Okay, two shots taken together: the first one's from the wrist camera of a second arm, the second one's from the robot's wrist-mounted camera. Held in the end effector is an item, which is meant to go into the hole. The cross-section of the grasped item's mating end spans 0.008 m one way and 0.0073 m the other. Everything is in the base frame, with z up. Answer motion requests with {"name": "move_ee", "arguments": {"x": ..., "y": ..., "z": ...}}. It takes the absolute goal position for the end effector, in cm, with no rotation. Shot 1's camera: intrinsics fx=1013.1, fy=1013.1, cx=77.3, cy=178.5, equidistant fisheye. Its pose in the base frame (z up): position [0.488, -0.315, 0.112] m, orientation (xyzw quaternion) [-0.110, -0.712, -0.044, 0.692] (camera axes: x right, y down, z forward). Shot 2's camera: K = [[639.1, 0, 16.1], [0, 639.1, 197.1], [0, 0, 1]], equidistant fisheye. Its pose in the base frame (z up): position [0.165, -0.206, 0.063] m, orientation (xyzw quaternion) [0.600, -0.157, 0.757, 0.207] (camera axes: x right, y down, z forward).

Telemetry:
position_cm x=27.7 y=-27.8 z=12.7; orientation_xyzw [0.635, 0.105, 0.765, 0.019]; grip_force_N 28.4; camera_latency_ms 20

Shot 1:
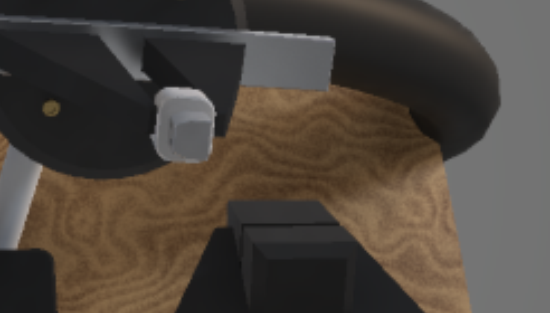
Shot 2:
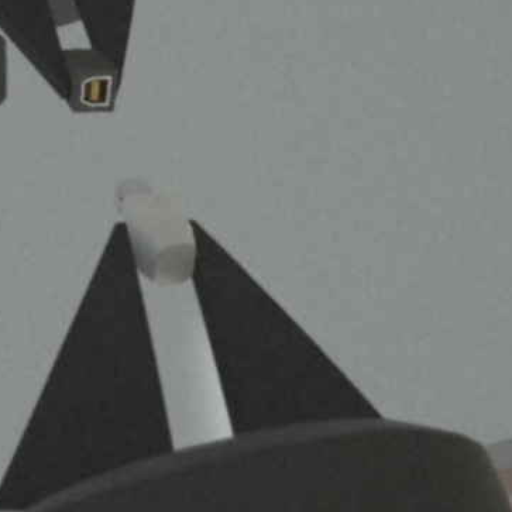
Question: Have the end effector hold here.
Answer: {"name": "move_ee", "arguments": {"x": 27.7, "y": -27.8, "z": 12.7}}
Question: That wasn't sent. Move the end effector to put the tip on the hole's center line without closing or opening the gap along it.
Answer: {"name": "move_ee", "arguments": {"x": 27.7, "y": -27.1, "z": 13.3}}
